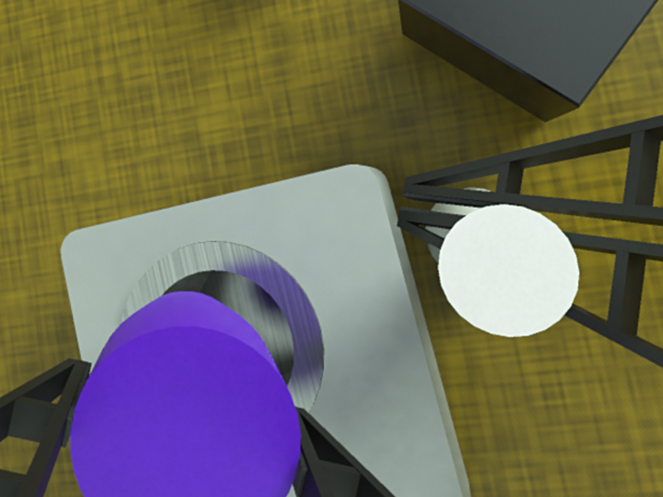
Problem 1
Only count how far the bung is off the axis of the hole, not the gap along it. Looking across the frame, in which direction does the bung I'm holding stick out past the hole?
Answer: To the left.
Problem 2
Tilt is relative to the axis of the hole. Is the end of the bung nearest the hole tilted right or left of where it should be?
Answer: left
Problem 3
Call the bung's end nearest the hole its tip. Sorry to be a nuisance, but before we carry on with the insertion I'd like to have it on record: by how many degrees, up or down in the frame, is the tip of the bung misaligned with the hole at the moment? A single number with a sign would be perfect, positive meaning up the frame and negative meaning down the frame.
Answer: +5°
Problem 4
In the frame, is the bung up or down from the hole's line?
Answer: It's up from the line in the frame.
